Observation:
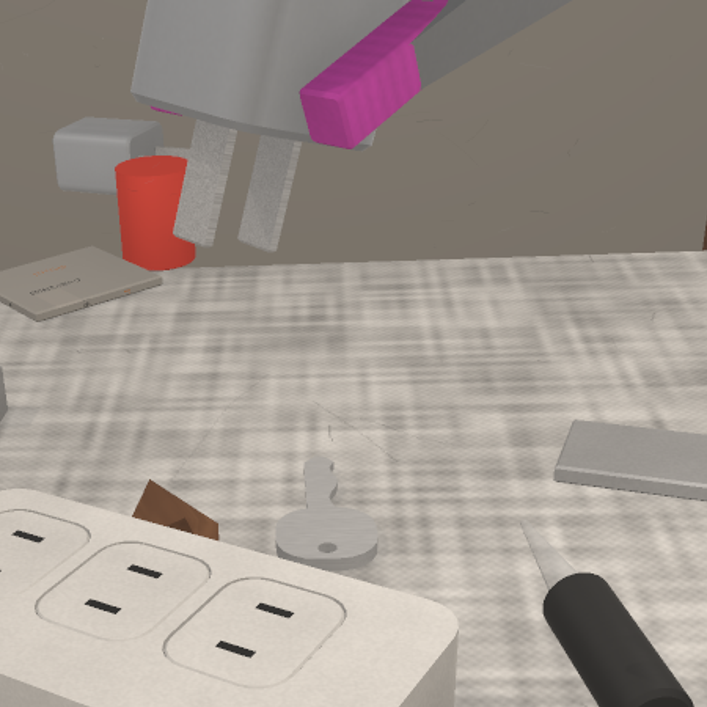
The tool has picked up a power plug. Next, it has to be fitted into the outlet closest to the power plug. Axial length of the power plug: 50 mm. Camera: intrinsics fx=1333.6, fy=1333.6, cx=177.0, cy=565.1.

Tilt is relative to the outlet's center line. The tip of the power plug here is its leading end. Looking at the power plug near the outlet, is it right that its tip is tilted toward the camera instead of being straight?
Yes

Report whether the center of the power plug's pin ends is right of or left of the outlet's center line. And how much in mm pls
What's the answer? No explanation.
Left, 2.1 mm

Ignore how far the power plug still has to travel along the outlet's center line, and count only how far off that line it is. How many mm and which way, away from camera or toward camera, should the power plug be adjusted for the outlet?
3.3 mm away from the camera.

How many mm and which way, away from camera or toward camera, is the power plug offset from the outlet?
3.3 mm toward the camera.

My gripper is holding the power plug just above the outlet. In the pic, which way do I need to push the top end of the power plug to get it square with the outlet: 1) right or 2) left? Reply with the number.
2

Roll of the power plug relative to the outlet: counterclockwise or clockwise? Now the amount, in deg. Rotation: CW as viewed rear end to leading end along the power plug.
Clockwise, 15 degrees
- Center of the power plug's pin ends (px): [224, 244]
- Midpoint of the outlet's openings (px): [255, 629]
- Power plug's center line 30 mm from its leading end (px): [276, 12]
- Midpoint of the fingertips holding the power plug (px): [236, 104]
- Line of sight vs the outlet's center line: 55 degrees
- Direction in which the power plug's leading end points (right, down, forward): [-0.21, 0.91, 0.36]
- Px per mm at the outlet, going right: 6.1
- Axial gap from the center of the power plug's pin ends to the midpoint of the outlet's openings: 66.3 mm
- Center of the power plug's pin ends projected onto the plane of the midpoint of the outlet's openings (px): [243, 641]
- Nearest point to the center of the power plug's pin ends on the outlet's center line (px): [239, 236]
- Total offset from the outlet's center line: 3.9 mm
